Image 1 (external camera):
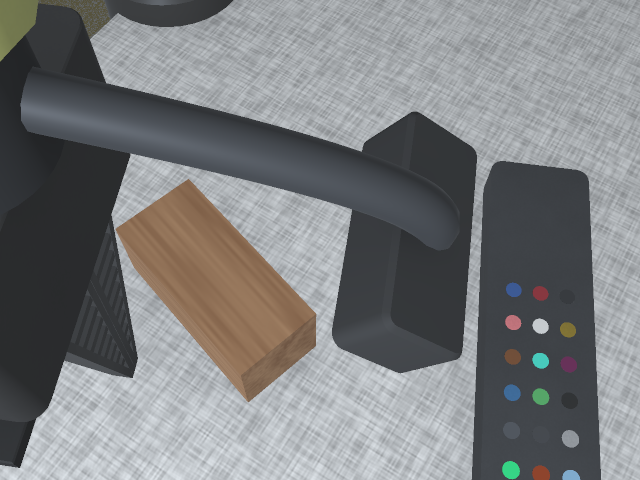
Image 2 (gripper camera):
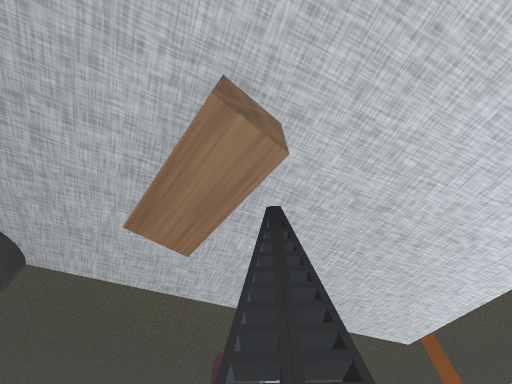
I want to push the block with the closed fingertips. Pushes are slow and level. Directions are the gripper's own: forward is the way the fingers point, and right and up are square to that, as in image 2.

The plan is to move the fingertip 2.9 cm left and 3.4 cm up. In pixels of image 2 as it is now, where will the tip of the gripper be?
(224, 166)

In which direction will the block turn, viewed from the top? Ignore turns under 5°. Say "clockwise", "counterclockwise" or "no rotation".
counterclockwise

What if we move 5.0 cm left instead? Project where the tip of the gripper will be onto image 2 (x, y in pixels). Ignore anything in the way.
(196, 213)

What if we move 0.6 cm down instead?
(273, 218)
